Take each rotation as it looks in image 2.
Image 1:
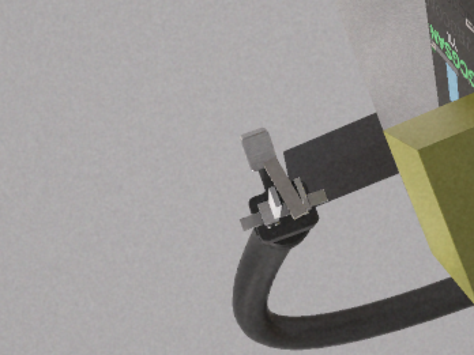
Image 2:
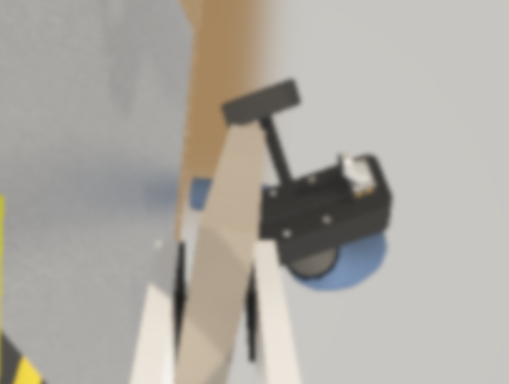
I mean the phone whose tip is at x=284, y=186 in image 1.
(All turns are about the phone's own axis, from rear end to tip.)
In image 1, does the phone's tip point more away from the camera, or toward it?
toward
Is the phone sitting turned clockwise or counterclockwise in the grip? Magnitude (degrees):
clockwise, 10°
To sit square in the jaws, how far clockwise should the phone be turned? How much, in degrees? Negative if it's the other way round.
-10
